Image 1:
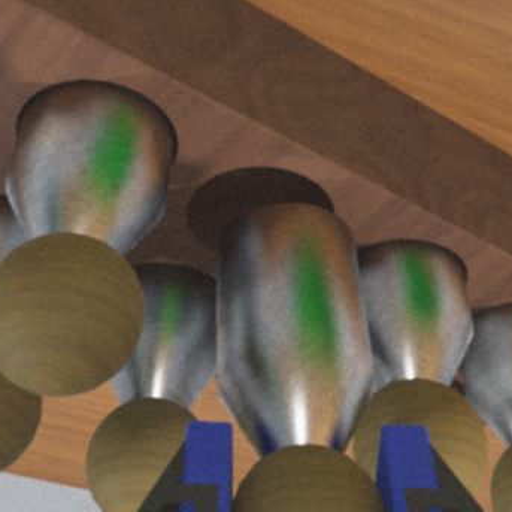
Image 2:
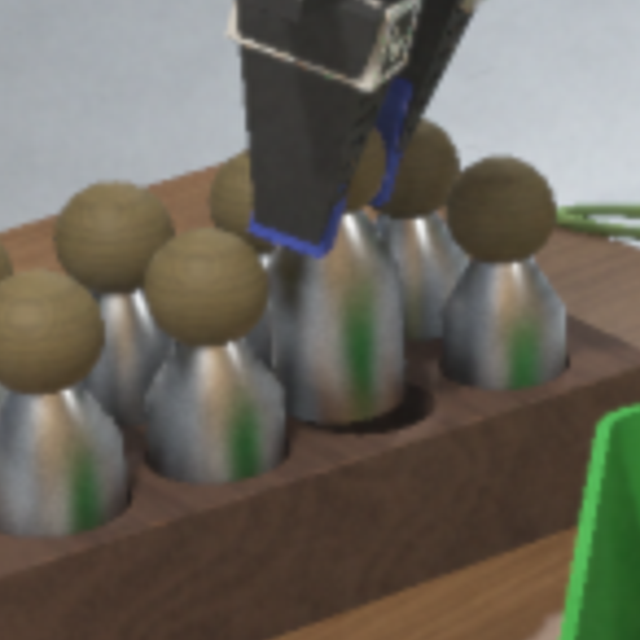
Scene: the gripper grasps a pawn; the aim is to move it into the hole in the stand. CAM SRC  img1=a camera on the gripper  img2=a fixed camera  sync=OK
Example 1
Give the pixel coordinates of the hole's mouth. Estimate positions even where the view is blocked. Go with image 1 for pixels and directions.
[260, 217]

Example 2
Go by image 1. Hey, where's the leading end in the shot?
[285, 246]

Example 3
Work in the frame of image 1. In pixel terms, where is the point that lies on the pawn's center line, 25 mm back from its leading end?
[294, 357]

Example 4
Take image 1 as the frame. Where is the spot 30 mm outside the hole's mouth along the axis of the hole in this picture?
[259, 348]

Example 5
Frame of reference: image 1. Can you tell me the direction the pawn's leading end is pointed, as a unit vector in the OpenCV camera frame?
[-0.03, -0.71, 0.70]

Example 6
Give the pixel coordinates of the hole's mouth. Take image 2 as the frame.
[367, 406]

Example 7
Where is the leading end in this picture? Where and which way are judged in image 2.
[341, 395]

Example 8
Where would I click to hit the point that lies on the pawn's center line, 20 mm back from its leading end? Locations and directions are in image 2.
[335, 312]

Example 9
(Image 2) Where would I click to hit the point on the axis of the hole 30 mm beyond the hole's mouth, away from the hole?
[361, 279]

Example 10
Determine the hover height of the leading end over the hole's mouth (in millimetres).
4

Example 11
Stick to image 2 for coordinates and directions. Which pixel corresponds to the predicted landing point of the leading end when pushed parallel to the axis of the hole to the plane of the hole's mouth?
[342, 413]

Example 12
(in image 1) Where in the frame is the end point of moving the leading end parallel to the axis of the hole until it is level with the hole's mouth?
[284, 229]

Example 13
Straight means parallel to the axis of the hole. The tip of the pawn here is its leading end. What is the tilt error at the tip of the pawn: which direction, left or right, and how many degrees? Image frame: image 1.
Left, 3°

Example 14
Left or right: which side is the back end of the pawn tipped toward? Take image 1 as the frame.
Right

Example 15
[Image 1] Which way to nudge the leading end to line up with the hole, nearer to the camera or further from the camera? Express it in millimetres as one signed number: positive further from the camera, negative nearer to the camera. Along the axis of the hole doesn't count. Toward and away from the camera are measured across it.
-4

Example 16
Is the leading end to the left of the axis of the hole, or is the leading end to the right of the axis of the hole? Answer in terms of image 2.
left
